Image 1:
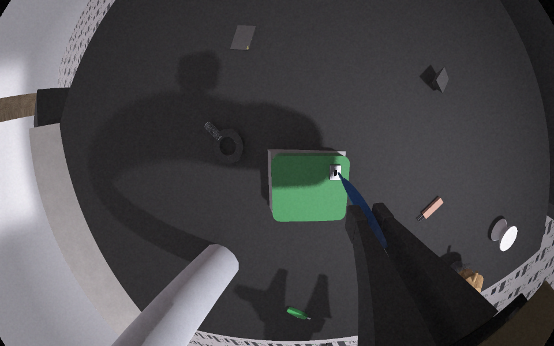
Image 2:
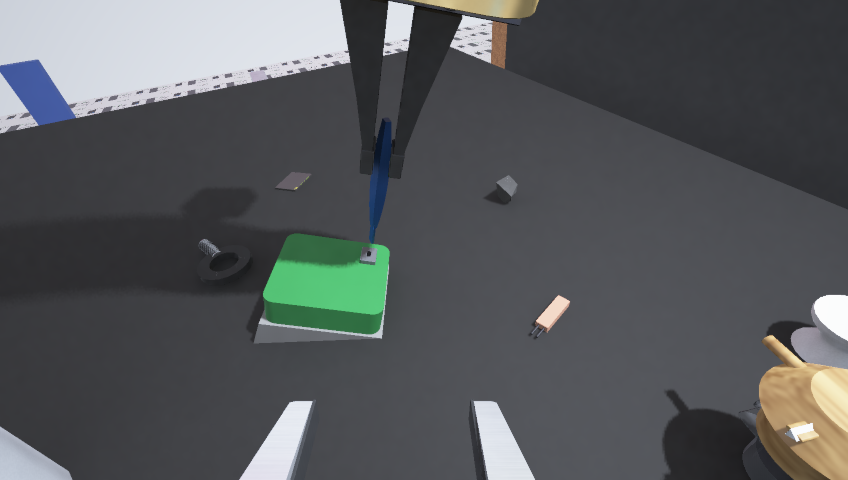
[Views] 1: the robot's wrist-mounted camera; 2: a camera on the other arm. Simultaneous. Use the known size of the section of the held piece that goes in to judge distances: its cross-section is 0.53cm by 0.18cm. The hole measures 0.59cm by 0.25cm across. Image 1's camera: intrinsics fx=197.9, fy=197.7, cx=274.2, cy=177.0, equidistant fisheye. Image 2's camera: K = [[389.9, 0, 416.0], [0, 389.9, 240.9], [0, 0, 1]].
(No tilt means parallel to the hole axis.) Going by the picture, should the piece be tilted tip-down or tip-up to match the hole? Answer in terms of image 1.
tip-down
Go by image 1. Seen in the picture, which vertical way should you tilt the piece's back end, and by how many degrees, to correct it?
Up, 7°
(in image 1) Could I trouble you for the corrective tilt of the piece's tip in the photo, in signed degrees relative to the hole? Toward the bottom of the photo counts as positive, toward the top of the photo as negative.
+7°
